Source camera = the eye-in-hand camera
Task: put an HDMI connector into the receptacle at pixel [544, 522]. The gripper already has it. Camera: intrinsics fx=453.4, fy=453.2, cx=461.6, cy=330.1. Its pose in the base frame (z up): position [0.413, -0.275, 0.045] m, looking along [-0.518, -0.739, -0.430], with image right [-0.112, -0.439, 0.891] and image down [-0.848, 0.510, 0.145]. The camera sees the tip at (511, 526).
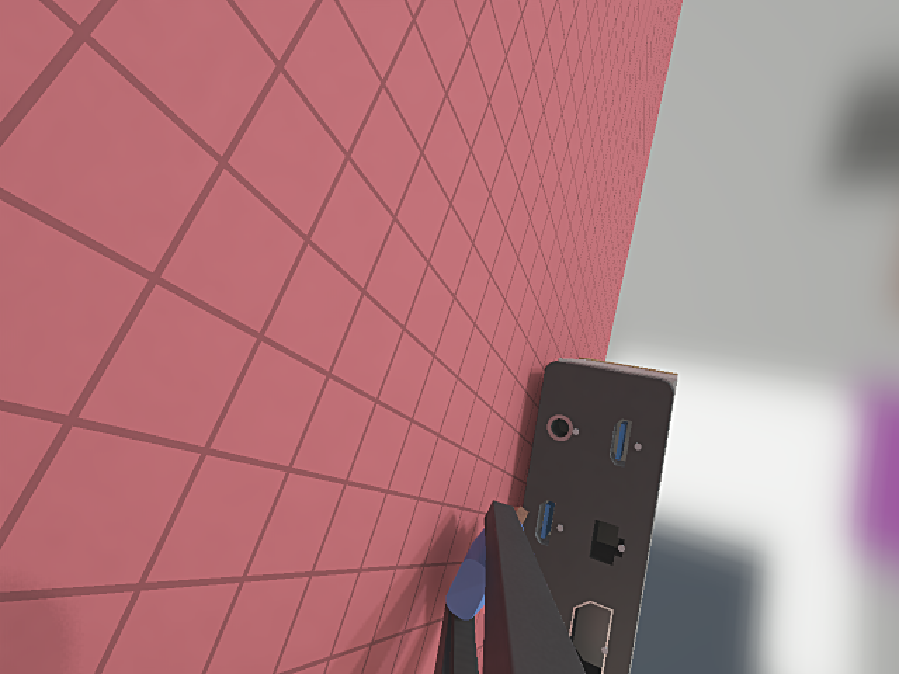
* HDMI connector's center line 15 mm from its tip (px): (490, 556)
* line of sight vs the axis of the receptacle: 24°
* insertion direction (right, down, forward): [0.42, 0.07, 0.90]
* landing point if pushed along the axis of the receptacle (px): (538, 499)
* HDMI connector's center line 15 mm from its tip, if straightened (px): (492, 545)

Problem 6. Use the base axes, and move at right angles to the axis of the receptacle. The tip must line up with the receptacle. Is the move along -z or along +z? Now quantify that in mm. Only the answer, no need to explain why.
3.2 mm +z

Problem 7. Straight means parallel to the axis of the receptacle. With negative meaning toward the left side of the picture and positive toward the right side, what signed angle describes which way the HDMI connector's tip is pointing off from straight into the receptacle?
+2°

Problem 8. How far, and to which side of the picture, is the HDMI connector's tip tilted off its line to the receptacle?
2° to the right

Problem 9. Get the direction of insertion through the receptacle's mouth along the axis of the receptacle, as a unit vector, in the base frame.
[-0.57, -0.82, 0.00]

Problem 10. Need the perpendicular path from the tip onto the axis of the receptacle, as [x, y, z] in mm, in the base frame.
[-5.4, 3.8, 3.2]

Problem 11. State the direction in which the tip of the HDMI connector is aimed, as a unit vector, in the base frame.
[-0.40, -0.92, 0.00]

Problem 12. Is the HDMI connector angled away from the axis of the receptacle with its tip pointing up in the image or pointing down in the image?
up

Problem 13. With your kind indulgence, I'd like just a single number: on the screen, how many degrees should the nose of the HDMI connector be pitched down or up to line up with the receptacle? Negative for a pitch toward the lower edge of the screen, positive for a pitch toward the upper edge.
-11°

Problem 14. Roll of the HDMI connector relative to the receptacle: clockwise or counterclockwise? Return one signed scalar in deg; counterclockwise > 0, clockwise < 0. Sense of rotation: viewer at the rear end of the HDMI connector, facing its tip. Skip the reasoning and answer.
-19

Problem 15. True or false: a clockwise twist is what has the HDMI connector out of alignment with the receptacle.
True

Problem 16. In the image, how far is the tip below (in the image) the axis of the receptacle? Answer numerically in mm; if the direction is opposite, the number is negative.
-7.0

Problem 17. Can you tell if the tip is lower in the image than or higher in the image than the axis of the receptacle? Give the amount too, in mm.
7.0 mm higher
